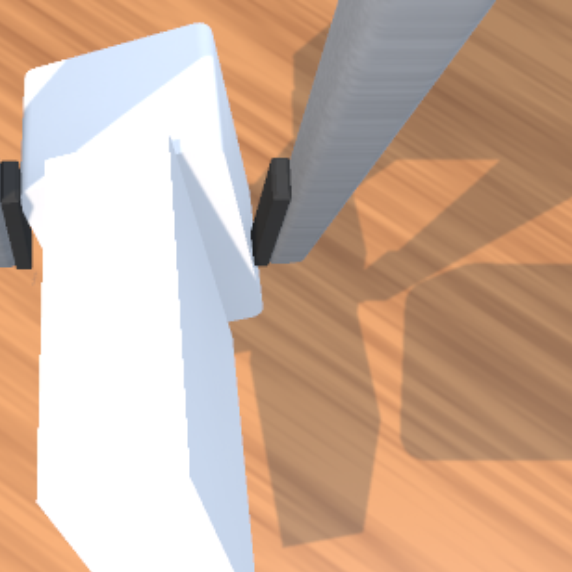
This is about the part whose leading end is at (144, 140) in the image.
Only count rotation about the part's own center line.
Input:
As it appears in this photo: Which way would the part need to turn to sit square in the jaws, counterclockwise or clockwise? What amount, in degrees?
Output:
17 degrees clockwise
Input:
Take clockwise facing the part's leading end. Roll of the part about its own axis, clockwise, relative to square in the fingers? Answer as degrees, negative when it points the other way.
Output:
+17
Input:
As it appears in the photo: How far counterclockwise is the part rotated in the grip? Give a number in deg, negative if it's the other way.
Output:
+17
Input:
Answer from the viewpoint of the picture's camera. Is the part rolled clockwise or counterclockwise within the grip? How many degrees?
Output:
17 degrees counterclockwise
